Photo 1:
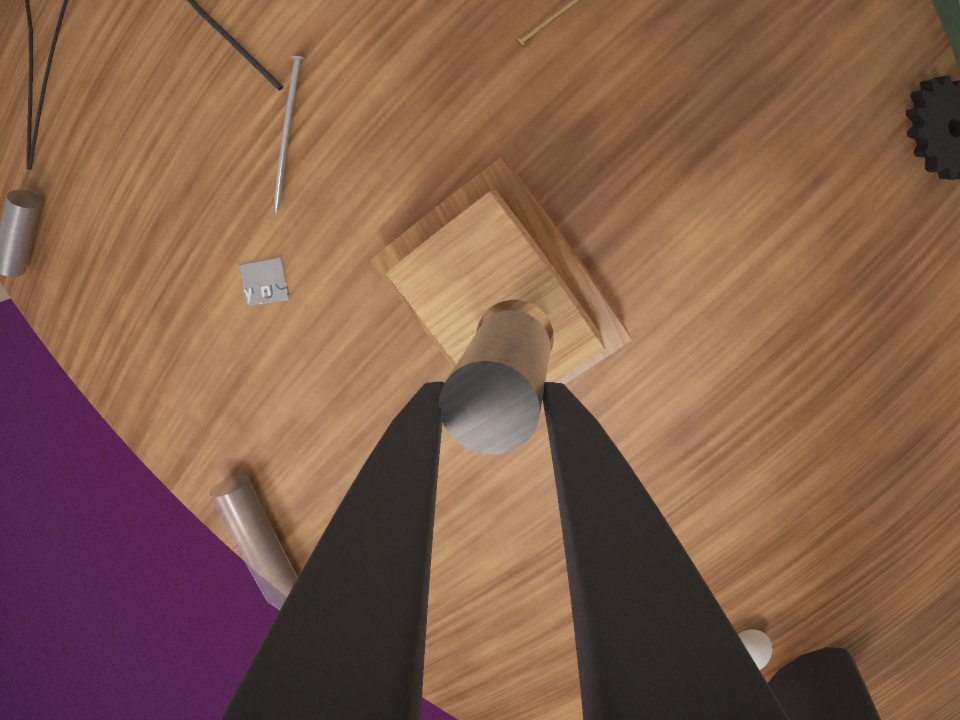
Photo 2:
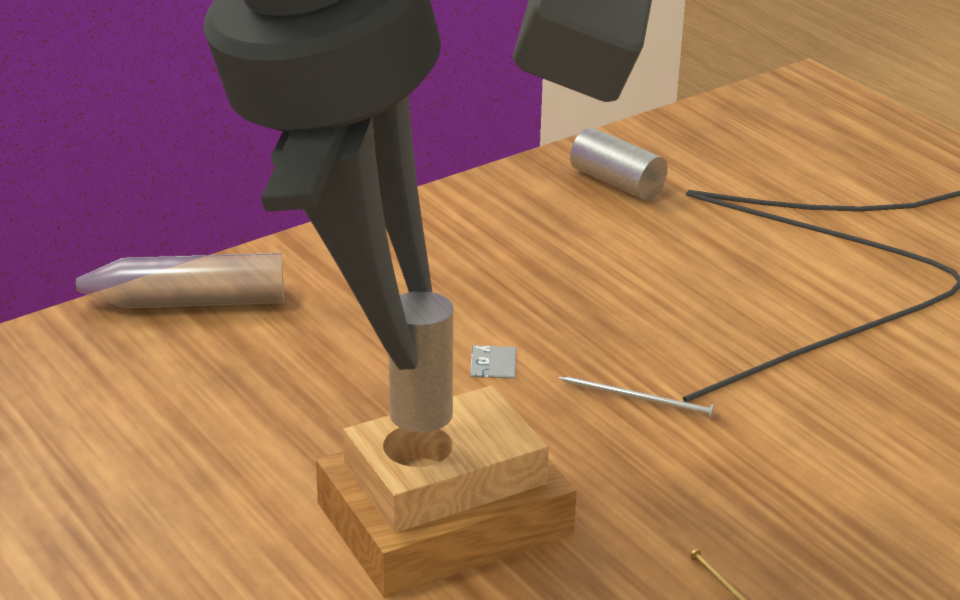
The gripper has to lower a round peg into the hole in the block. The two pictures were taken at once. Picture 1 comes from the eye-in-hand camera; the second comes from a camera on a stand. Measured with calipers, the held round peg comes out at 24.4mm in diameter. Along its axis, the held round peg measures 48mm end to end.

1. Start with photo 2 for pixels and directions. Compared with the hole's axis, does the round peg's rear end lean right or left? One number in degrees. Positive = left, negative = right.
0
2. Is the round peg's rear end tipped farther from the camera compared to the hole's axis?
Yes
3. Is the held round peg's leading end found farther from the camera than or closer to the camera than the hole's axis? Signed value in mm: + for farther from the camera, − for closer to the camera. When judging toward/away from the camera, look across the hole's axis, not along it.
-0.6
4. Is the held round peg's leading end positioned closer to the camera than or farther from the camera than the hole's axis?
Closer
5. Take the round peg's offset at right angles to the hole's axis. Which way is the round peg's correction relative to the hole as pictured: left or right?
Left
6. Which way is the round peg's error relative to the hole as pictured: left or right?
Right
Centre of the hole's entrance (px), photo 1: [514, 337]
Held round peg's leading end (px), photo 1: [512, 347]
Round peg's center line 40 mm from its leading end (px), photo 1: [493, 397]
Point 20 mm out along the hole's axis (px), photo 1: [510, 355]
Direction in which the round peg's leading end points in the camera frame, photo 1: [0.18, -0.33, 0.93]
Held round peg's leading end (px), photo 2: [421, 414]
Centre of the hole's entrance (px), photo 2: [417, 445]
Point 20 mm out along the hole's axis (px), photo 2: [417, 403]
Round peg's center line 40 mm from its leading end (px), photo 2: [420, 325]
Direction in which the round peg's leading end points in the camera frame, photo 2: [-0.01, 0.86, 0.51]
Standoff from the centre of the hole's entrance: 15.6 mm
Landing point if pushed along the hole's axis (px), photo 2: [421, 446]
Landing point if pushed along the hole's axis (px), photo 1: [515, 334]
